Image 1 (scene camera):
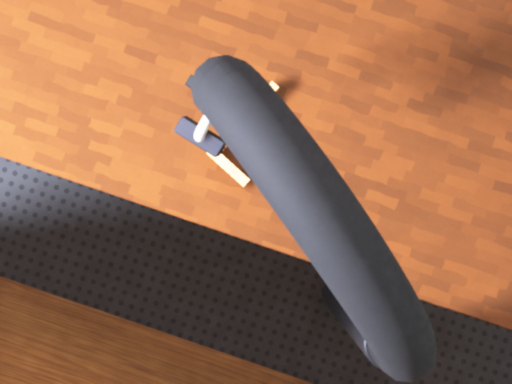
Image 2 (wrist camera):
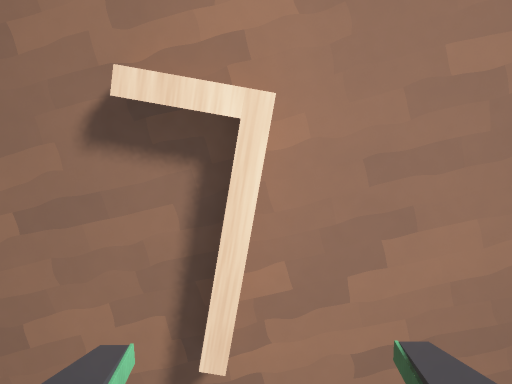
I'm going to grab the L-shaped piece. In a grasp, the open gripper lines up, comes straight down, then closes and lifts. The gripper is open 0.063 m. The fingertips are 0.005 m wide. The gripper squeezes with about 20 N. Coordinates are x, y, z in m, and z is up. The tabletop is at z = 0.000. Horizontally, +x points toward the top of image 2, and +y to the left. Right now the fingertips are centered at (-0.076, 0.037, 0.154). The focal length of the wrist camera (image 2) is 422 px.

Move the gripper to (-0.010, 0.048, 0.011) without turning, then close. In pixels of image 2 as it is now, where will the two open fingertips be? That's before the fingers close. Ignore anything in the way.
(182, 95) and (298, 93)

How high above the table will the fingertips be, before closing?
0.011 m

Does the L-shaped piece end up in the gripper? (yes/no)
no

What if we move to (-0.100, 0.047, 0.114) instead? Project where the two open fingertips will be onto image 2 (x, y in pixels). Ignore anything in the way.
(142, 352) and (323, 350)

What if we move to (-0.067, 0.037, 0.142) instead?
(145, 299) and (381, 296)

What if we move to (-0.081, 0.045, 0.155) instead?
(100, 375) and (359, 372)

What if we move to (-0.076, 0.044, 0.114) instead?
(148, 286) and (336, 283)

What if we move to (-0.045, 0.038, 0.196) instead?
(19, 318) and (494, 313)
